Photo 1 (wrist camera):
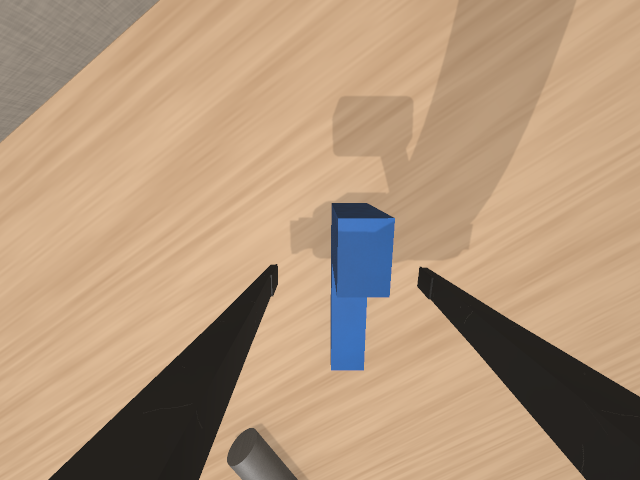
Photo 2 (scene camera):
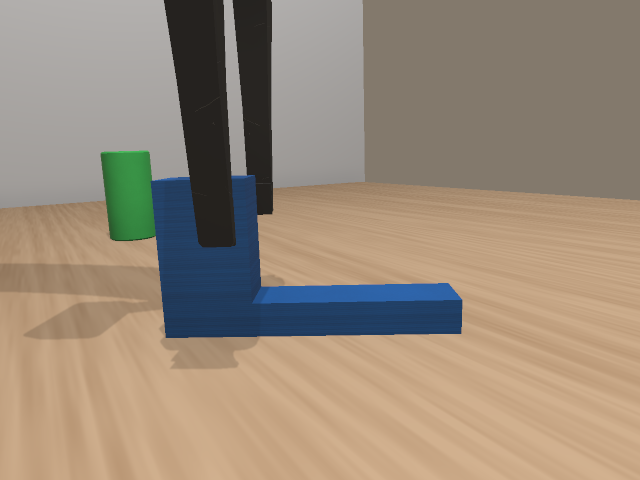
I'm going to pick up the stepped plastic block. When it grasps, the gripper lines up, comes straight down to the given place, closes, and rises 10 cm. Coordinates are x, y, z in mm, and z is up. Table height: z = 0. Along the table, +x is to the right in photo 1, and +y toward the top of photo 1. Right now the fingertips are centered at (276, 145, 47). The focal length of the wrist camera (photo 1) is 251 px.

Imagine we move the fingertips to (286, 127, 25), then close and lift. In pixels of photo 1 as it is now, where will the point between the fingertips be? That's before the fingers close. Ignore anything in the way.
(358, 288)

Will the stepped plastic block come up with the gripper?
No

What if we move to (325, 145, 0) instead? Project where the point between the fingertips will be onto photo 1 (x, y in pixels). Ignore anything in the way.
(407, 251)

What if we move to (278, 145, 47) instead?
(351, 275)

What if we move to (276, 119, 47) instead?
(346, 315)

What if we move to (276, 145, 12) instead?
(342, 256)

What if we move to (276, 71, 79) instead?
(351, 434)

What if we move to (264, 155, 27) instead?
(326, 247)
